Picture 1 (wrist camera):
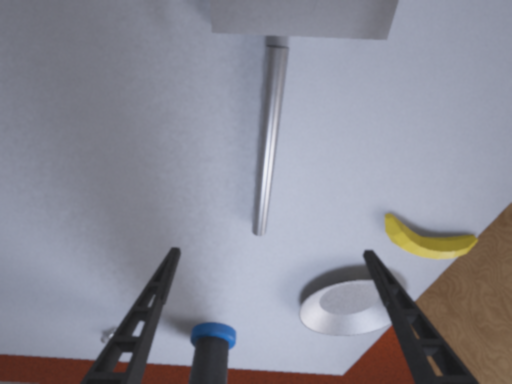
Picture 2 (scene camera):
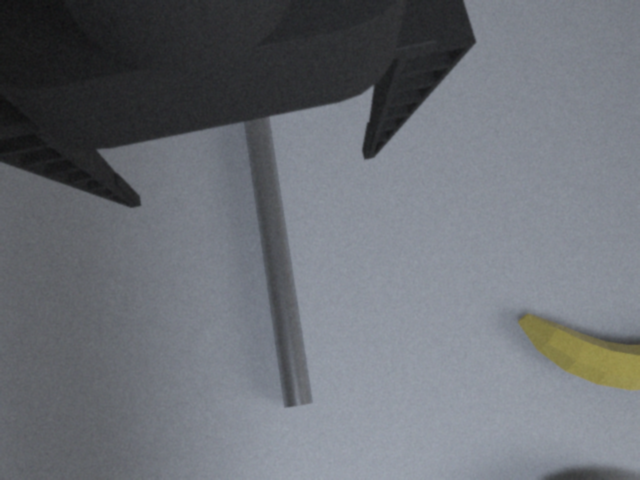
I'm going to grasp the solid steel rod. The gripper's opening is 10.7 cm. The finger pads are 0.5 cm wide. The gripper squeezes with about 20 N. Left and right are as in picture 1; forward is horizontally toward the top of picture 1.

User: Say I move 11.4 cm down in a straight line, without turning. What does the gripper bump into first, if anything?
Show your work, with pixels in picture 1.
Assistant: Path of the gripper's tip: (272, 251) to (266, 157)
Height above the table: 13.5 cm to 2.1 cm
Nothing is in the way.
Answer: Nothing
